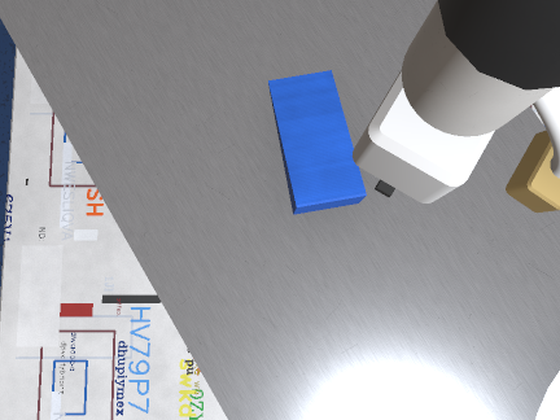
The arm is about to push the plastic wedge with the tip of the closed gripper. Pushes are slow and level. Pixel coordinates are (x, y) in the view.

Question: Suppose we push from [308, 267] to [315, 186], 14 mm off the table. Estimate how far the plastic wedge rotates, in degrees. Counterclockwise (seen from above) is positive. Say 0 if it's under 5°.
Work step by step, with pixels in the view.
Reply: In the view, it goes mostly up.
The center of mass is at [317, 156].
The push's line passes through the center of mass.
Pushing up, through the center of mass, slides it with almost no turn.
Answer: 0
